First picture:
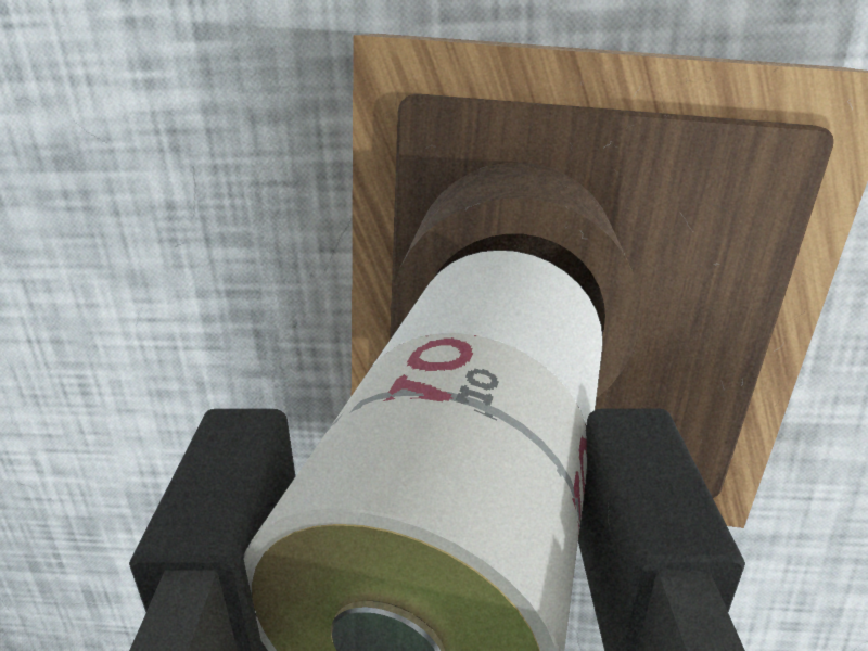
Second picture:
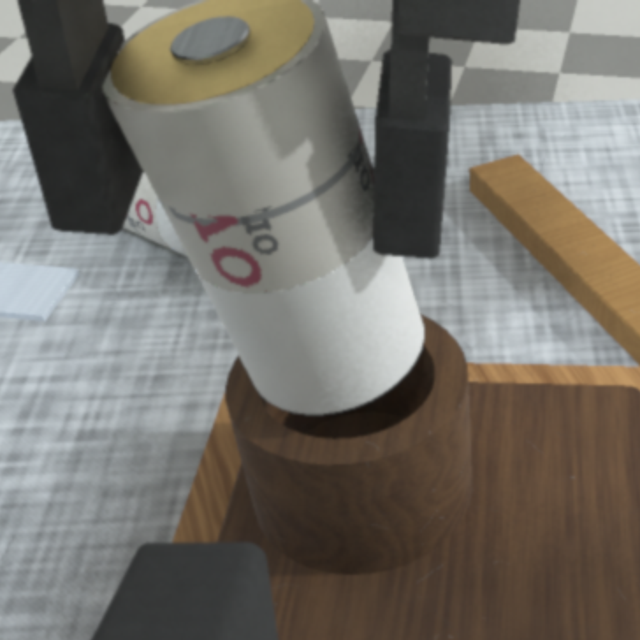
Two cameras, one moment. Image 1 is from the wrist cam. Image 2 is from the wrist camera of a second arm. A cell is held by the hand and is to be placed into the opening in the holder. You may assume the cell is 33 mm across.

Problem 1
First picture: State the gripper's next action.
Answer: Swing the cell's tail end 10° right and 4° closer to the camera, pivoting on its tip. Move the cell 1.1 mm right. Then push it straight in.
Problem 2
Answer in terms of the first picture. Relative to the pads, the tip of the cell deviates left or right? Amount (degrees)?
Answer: 16° right
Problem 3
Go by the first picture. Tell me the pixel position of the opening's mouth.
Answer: [512, 321]
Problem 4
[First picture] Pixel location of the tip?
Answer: [506, 337]
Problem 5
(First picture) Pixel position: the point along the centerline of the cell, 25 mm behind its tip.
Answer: [473, 421]
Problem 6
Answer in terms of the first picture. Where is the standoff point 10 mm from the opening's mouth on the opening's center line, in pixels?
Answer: [512, 345]
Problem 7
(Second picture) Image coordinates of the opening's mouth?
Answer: [347, 376]
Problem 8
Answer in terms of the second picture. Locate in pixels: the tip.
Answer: [337, 348]
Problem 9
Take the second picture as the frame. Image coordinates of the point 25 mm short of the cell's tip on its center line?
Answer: [294, 243]
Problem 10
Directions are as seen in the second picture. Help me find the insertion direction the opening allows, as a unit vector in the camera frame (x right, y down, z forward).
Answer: [0.00, 0.71, 0.70]
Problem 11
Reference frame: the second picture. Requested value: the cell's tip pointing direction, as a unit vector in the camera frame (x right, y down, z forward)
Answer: [0.17, 0.65, 0.74]
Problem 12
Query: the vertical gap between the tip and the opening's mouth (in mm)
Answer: 7.0
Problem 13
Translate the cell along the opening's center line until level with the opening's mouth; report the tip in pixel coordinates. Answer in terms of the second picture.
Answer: [341, 376]
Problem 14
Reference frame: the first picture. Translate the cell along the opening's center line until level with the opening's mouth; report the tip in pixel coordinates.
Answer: [506, 320]
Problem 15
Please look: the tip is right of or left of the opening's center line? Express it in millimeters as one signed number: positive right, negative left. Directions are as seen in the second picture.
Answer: -1.1
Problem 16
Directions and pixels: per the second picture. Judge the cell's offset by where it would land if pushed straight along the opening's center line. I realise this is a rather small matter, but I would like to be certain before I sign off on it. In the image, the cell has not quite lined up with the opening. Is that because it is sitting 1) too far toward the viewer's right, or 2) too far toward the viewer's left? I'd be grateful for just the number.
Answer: 2
